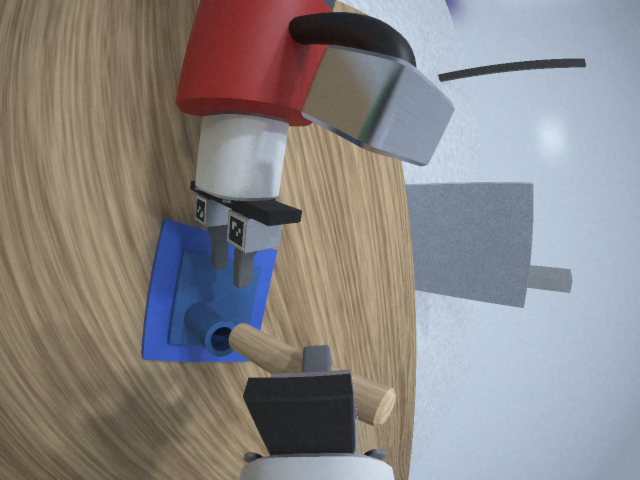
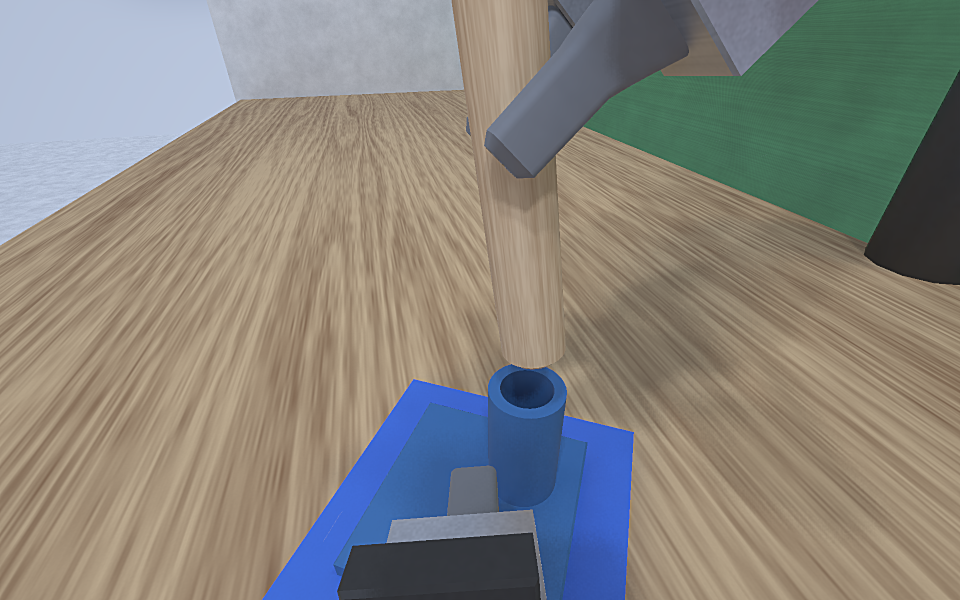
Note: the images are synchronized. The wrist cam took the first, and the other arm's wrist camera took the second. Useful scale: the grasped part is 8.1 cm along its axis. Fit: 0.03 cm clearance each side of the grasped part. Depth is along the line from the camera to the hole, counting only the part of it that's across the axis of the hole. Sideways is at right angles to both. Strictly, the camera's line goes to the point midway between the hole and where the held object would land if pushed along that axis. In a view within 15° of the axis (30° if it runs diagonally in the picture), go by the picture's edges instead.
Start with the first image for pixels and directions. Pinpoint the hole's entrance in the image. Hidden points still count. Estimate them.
(222, 339)
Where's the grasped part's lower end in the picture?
(239, 336)
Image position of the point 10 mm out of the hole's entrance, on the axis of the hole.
(230, 345)
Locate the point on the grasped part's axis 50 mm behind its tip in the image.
(316, 378)
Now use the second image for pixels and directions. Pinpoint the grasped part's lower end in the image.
(533, 353)
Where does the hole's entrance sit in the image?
(527, 388)
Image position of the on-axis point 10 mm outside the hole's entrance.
(528, 362)
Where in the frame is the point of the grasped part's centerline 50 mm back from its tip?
(512, 135)
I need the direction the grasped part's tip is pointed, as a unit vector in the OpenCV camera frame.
[0.14, 0.86, 0.49]
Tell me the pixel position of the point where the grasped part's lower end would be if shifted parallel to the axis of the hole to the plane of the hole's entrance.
(529, 417)
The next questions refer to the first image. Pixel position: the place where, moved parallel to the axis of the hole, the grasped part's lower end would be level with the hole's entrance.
(220, 322)
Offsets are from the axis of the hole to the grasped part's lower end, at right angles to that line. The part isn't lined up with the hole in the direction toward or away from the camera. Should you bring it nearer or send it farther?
Farther
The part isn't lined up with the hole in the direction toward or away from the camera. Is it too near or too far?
Too near
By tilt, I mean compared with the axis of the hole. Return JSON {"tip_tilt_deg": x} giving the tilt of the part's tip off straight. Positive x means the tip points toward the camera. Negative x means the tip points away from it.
{"tip_tilt_deg": 7}
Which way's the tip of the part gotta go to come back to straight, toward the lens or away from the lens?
Away
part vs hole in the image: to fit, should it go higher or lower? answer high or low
low
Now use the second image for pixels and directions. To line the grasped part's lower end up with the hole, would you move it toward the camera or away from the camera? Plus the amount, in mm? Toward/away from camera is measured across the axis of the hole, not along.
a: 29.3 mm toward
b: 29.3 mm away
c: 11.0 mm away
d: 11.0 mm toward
c
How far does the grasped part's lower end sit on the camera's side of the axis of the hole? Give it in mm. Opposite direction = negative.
11.0
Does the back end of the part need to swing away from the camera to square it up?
No
